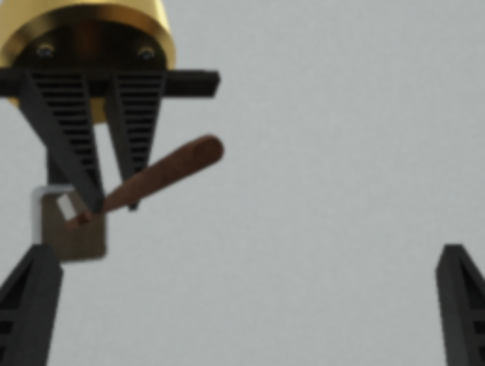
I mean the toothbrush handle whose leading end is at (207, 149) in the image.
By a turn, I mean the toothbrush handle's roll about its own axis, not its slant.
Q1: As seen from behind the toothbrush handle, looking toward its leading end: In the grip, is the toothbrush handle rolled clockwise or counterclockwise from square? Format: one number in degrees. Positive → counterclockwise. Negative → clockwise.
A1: -21
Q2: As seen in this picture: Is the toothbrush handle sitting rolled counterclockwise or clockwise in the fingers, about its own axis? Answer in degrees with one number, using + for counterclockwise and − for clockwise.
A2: 21
